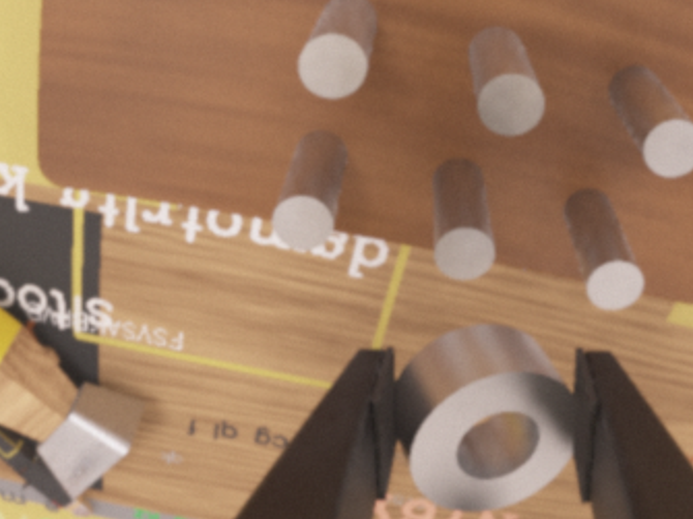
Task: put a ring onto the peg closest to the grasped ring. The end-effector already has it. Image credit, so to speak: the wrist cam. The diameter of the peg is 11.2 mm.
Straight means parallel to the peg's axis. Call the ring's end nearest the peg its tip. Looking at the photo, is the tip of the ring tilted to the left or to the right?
To the left.

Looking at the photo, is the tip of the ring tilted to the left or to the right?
To the left.

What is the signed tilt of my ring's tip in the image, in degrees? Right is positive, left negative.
-15°

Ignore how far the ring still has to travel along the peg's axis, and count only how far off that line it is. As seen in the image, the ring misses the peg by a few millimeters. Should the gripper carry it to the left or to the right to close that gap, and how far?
To the right, 0.9 mm

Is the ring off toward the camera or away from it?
away

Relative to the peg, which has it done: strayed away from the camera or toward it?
away

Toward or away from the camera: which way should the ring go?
Toward the camera
